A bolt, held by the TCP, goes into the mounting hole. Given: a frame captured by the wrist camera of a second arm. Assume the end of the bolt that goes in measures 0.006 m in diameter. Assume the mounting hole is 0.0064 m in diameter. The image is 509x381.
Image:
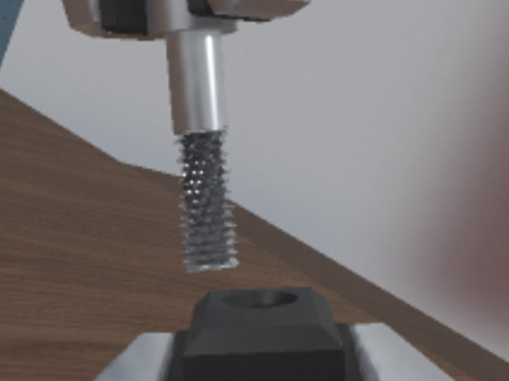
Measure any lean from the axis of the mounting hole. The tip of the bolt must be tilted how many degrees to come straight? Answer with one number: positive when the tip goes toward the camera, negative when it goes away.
-4°
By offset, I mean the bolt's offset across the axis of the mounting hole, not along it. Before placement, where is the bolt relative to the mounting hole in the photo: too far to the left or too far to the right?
It's too far to the left.
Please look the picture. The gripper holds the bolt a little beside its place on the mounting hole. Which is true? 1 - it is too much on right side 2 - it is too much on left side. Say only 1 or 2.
2
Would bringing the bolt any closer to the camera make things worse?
Yes
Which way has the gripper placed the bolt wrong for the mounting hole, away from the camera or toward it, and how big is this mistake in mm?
Toward the camera, 9 mm.
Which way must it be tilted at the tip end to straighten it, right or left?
left
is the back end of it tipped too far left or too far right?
left
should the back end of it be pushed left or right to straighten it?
right
